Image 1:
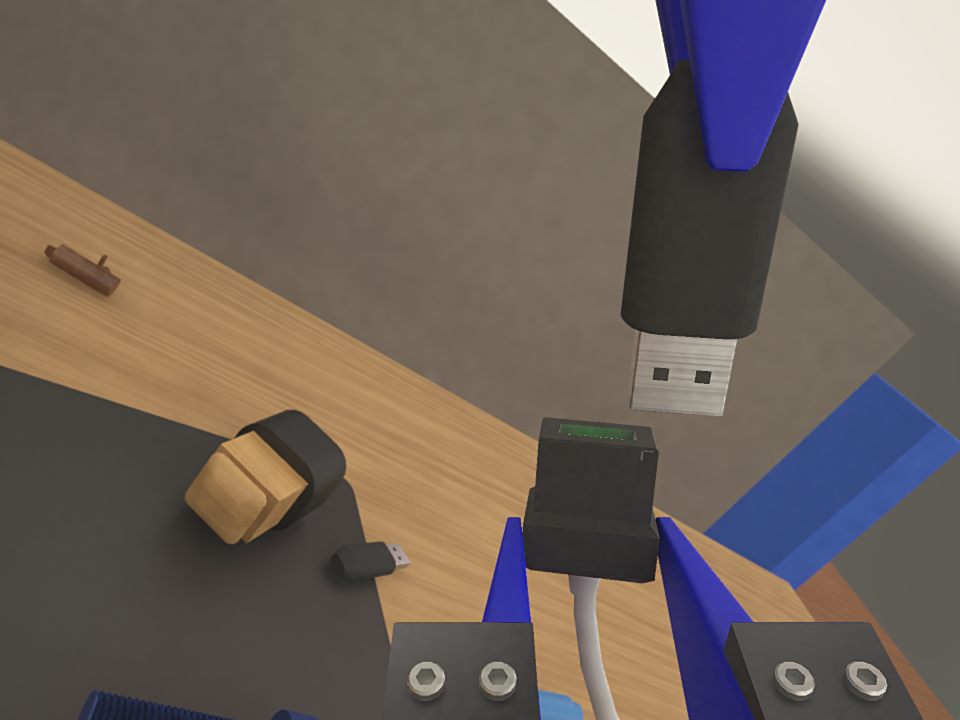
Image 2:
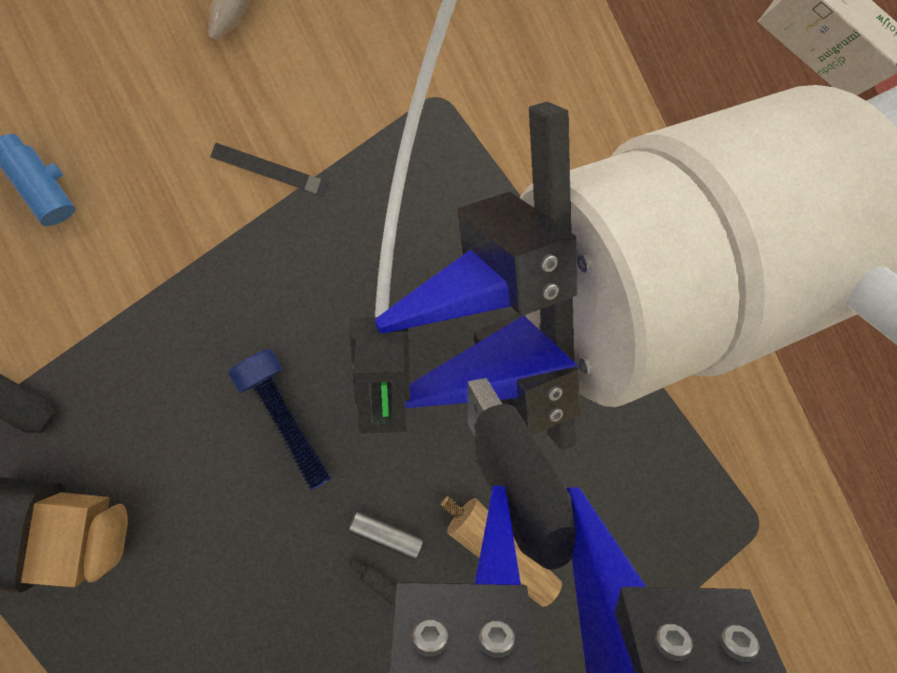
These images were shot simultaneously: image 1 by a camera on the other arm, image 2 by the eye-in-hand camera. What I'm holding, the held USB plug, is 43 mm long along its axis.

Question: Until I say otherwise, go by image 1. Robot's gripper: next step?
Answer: Swing the held USB plug's tail end 12° further from the camera, pivoting on its leading end. Move the held USB plug 11 mm to the left and 21 mm further from the camera. Then push it straight in.
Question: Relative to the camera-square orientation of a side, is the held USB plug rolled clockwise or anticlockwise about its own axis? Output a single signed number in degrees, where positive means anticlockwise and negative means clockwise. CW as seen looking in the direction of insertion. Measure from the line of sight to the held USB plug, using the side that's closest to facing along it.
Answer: +11
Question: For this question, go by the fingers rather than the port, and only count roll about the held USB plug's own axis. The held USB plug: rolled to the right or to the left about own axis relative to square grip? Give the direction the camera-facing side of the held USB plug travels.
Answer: right
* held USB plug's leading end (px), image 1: x=673, y=406
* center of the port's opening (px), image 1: x=597, y=431
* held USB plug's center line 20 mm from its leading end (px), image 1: x=696, y=263
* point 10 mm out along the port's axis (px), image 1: x=603, y=374
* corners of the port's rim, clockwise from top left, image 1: x=560, y=423, x=634, y=430, x=637, y=440, x=559, y=433
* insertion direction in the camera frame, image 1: [-0.05, 0.97, 0.23]
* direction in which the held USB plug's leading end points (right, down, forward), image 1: [-0.02, 0.90, 0.43]
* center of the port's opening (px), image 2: x=381, y=403
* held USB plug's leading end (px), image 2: x=476, y=400
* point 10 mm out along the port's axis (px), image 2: x=381, y=430
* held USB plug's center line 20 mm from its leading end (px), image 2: x=509, y=460
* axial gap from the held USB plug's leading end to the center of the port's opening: 12 mm
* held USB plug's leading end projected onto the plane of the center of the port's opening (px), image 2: x=470, y=370
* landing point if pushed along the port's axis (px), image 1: x=663, y=487
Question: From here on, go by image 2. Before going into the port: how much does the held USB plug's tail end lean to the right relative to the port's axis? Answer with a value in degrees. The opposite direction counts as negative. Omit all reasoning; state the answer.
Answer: +12
